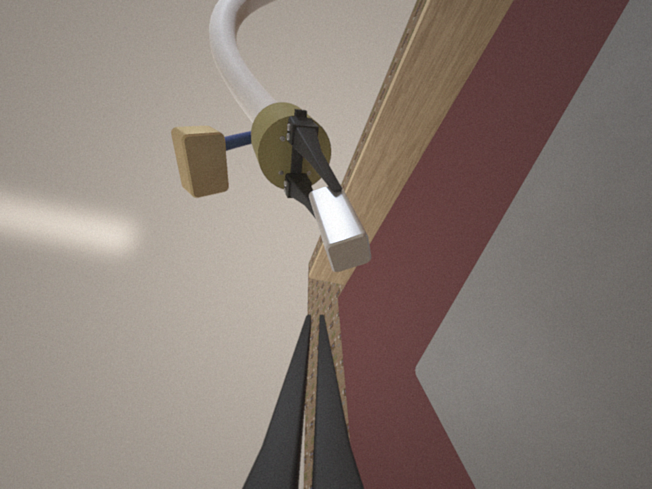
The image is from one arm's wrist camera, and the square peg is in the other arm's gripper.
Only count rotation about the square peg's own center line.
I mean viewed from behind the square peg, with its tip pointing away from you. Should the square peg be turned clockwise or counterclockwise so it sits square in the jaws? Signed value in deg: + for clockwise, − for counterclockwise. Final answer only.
-23
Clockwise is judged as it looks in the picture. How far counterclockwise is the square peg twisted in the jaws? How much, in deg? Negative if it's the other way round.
23
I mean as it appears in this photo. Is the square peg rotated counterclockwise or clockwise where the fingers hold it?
counterclockwise
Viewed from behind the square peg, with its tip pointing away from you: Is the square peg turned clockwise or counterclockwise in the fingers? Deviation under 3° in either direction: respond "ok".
clockwise
